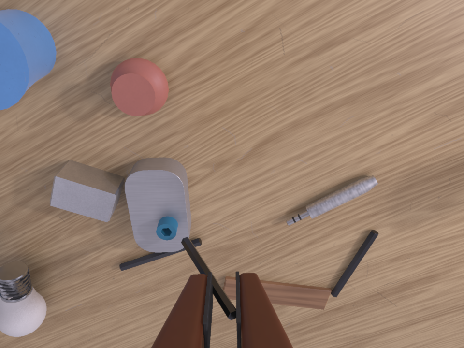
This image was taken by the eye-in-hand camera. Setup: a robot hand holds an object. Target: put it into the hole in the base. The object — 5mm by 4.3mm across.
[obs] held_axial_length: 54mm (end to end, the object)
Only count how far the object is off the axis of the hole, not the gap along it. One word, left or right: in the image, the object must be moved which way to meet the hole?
left
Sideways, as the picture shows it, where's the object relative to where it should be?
Too far right
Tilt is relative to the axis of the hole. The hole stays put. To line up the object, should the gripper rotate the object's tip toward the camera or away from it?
Rotate the tip 7.5° toward the camera.
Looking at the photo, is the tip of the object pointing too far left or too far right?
It's pointing too far left.
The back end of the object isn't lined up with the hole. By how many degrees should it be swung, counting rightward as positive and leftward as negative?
-26.0°
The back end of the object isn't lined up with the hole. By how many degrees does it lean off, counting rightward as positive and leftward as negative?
+26.0°
